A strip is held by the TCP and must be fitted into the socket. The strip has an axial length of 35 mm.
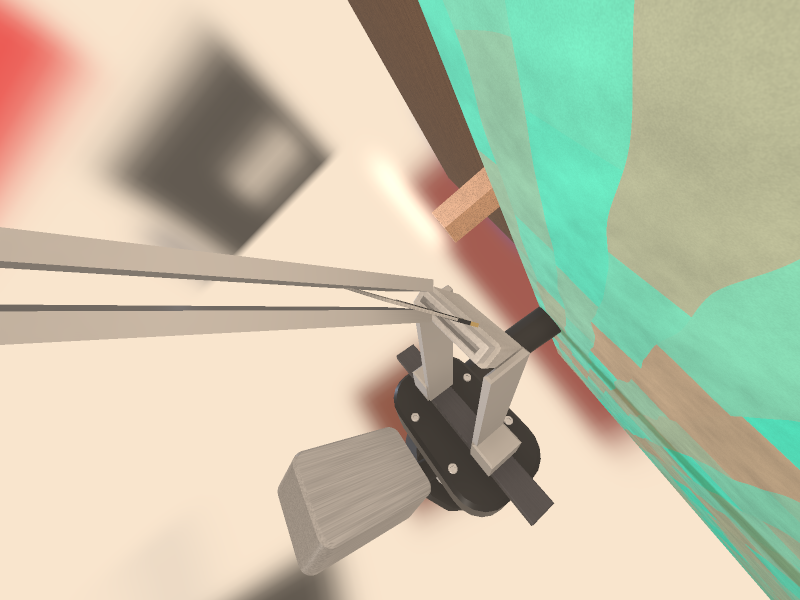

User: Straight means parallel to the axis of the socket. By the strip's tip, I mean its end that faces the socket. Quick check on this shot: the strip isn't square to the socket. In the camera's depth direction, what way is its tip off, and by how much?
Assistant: Toward the camera, 6°

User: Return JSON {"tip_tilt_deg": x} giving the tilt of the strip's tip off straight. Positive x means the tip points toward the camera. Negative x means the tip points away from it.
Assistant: {"tip_tilt_deg": 6}

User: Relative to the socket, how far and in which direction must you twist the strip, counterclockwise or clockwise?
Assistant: Twist it 23° clockwise.

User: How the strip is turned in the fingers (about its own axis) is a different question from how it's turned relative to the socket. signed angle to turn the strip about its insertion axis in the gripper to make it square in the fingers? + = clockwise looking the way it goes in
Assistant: -10°

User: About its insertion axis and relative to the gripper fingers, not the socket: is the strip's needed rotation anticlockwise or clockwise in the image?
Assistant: anticlockwise

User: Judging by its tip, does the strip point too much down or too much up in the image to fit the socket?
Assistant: down

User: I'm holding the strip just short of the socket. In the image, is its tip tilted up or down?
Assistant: Down

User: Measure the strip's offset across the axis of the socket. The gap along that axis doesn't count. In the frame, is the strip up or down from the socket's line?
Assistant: It's up from the line in the frame.
